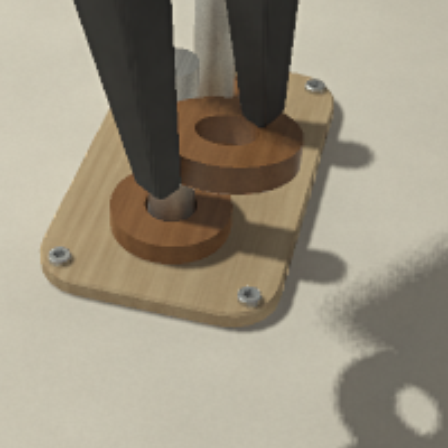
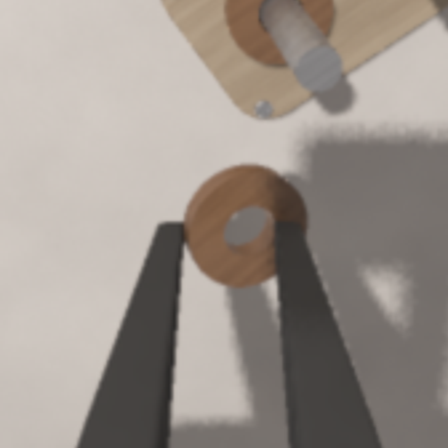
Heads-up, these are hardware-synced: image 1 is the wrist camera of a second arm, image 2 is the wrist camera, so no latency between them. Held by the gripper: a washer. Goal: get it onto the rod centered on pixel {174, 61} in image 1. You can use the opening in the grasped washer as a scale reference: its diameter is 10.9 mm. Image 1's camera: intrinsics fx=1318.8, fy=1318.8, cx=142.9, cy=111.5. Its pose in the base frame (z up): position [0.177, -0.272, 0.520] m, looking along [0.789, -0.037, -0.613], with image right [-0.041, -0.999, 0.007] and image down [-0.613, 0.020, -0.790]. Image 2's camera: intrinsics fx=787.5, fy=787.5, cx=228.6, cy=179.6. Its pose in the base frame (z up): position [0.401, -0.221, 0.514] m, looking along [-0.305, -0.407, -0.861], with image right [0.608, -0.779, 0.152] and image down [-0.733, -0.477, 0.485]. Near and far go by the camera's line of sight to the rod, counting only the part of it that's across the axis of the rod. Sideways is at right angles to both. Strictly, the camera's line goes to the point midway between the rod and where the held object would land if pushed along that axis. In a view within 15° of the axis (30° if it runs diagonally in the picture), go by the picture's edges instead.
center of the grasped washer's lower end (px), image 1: (224, 157)
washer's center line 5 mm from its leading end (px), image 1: (227, 131)
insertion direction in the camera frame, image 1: [-0.01, 0.79, 0.61]
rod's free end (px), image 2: (319, 69)
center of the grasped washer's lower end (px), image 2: (241, 221)
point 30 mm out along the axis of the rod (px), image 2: (366, 136)
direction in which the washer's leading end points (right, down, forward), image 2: [-0.31, -0.36, 0.88]
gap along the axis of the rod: 4.4 mm
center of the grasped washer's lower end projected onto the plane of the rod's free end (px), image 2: (237, 209)
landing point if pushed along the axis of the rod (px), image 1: (223, 177)
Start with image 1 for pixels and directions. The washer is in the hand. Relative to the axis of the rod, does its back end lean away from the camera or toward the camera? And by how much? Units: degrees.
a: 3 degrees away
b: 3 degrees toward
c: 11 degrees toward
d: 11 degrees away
d
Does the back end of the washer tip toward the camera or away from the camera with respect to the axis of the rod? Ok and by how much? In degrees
away, 11 degrees
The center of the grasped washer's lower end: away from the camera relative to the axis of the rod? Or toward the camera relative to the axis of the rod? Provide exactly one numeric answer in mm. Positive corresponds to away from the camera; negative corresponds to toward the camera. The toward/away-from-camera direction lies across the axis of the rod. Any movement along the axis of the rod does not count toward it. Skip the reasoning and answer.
-33.3
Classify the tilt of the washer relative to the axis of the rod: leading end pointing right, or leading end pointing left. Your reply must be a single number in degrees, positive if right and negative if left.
-2
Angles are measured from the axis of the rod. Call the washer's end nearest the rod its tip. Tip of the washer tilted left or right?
Left
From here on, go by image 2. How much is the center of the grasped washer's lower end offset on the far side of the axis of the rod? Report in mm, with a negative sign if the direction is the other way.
21.7
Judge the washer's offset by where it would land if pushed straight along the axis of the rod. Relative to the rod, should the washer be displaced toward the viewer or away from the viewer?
Toward the viewer
